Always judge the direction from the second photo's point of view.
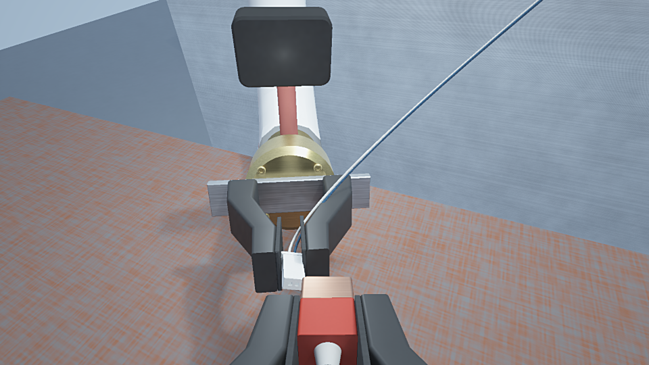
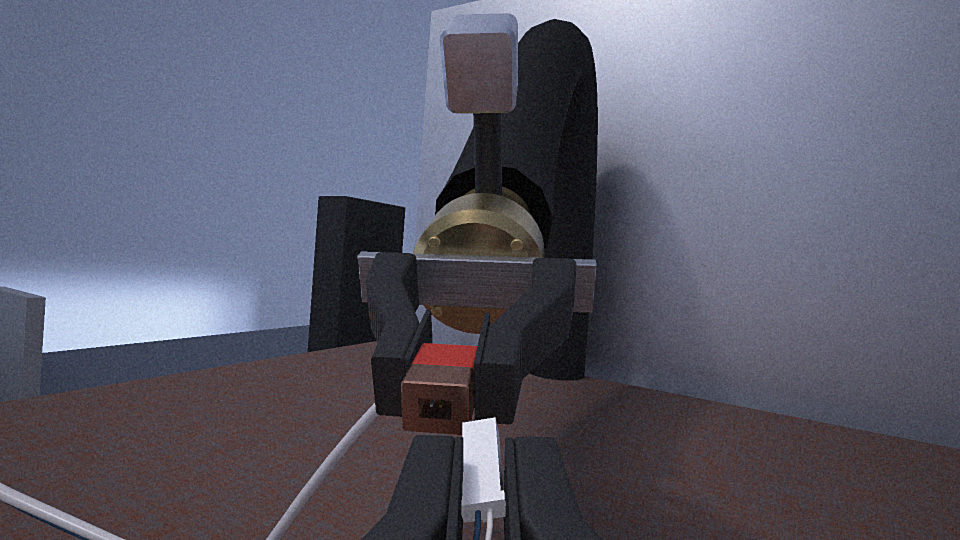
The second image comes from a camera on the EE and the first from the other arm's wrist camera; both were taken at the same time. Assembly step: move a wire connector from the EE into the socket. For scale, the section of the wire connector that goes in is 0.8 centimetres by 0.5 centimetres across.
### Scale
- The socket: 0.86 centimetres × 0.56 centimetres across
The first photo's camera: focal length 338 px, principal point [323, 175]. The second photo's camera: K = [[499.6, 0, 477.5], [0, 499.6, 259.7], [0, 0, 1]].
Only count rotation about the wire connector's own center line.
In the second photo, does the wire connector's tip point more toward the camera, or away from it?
away
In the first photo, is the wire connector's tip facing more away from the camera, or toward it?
toward
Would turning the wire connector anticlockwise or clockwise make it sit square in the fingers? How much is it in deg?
clockwise, 11 degrees
